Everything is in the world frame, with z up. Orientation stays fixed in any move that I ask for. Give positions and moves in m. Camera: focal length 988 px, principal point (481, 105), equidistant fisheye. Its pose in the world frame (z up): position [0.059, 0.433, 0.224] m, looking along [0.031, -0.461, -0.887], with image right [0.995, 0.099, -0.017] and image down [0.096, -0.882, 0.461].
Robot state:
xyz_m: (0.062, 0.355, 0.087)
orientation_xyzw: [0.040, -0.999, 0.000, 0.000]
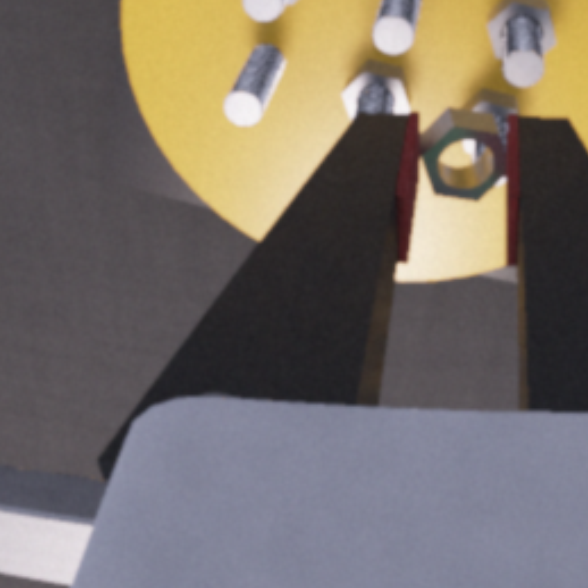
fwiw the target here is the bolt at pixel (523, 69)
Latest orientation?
[0.040, -0.999, 0.000, 0.000]

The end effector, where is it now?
(0.062, 0.355, 0.087)

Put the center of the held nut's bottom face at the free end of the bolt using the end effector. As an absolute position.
(0.073, 0.356, 0.058)

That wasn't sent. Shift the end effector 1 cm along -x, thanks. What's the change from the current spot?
(-0.010, 0.000, 0.000)
